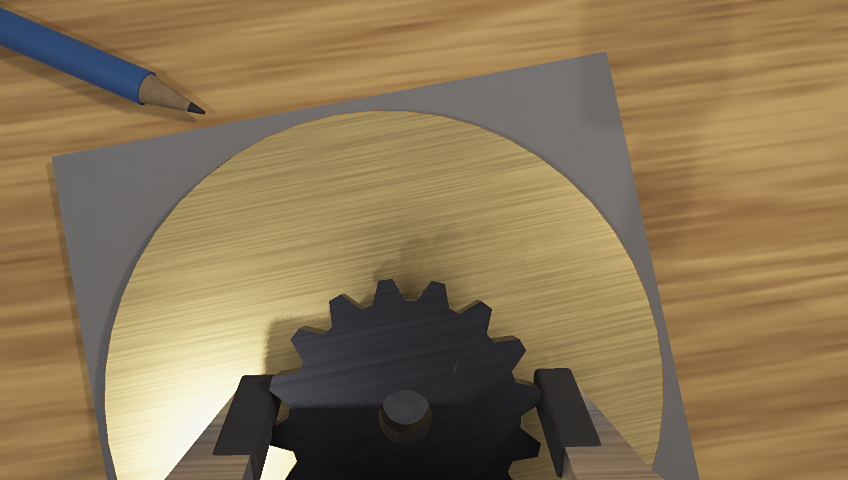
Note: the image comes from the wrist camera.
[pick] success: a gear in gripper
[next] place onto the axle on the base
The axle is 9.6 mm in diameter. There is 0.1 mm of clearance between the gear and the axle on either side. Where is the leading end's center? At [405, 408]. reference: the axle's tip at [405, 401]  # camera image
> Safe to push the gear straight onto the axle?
Yes. It's lined up and straight, so guide it straight on.
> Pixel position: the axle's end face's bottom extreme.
[405, 424]
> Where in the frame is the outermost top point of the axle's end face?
[405, 377]
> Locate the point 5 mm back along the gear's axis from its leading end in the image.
[405, 413]
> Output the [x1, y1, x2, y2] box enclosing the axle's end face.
[382, 377, 428, 424]
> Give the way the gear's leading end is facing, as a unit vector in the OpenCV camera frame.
[-0.02, 0.06, 1.00]
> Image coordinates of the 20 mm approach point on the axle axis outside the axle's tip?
[405, 422]
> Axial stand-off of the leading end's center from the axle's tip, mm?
Hard to tell when looking along the axis: probably 5 to 20 mm. A look from the side would settle it.
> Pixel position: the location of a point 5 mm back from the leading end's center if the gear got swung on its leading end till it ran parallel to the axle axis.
[405, 413]
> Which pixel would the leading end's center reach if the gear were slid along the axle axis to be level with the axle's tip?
[405, 401]
